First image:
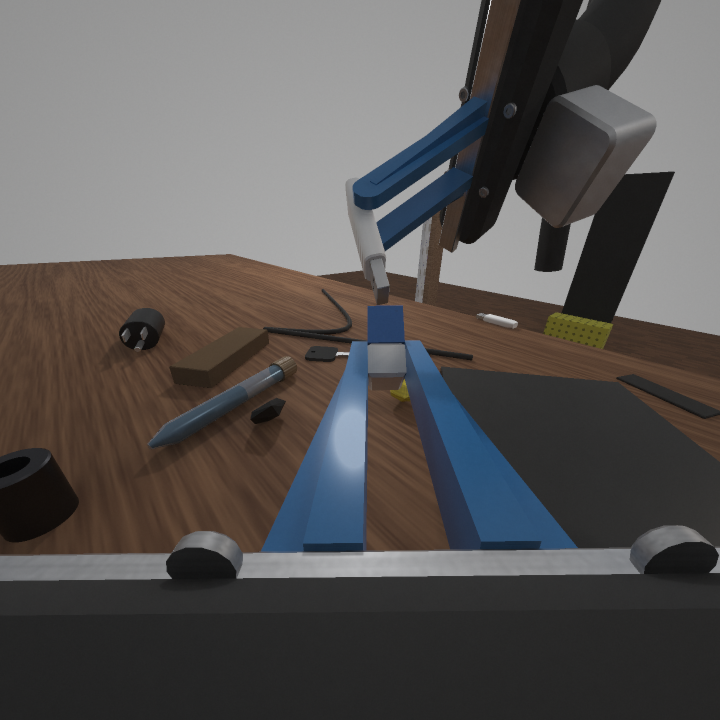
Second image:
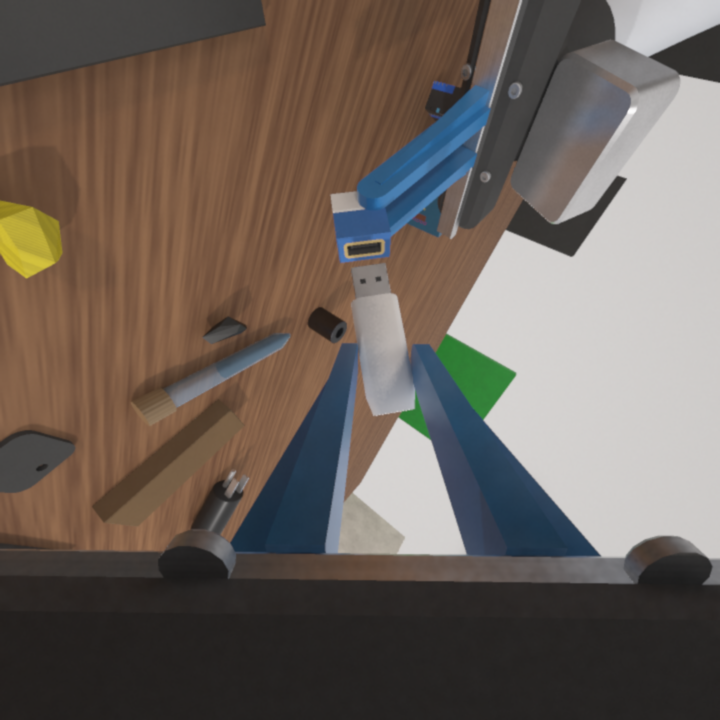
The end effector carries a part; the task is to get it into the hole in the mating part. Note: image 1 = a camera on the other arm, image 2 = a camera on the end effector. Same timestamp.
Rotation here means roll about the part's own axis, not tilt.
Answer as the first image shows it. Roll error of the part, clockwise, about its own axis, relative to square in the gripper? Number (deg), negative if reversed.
-1
